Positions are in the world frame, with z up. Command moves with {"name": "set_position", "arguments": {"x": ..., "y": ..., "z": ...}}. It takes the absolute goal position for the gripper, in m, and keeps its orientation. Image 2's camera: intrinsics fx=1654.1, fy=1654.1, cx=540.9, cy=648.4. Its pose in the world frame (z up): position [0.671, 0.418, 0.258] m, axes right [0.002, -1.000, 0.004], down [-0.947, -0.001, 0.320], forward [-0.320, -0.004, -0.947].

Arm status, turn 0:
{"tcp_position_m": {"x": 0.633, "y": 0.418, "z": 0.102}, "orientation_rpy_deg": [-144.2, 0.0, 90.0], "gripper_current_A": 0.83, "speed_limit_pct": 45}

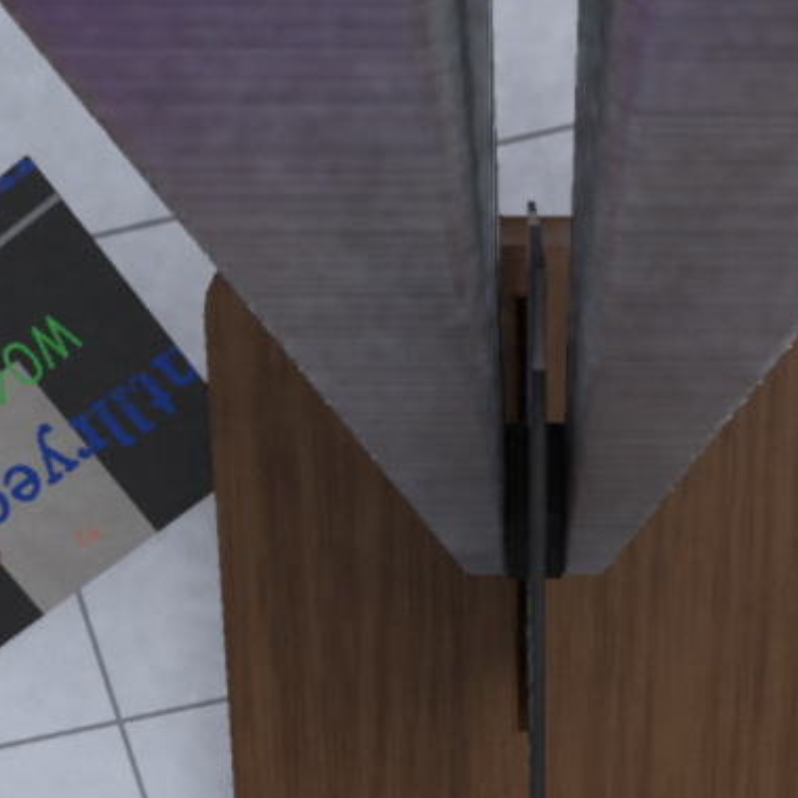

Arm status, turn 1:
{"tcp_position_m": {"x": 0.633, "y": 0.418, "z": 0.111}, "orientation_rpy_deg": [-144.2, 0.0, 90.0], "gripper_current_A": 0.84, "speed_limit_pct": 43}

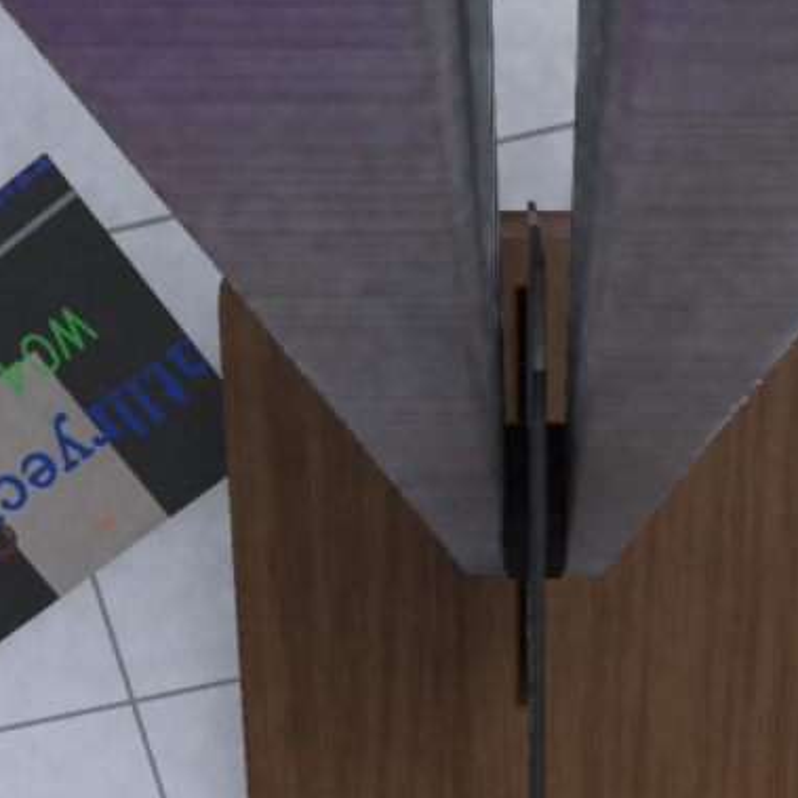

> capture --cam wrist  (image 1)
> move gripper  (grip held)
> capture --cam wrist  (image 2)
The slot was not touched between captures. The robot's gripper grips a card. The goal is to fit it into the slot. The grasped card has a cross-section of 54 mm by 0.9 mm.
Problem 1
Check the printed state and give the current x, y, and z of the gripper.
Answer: {"x": 0.633, "y": 0.418, "z": 0.111}
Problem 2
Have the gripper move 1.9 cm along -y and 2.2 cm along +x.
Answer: {"name": "set_position", "arguments": {"x": 0.655, "y": 0.399, "z": 0.111}}
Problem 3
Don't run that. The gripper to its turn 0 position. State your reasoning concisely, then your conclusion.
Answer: Now at {"x": 0.633, "y": 0.418, "z": 0.111}
Move by {"x": 0.000, "y": 0.000, "z": -0.009}
x: 0.633 + 0.000 = 0.633
y: 0.418 + 0.000 = 0.418
z: 0.111 - 0.009 = 0.102
Answer: {"name": "set_position", "arguments": {"x": 0.633, "y": 0.418, "z": 0.102}}
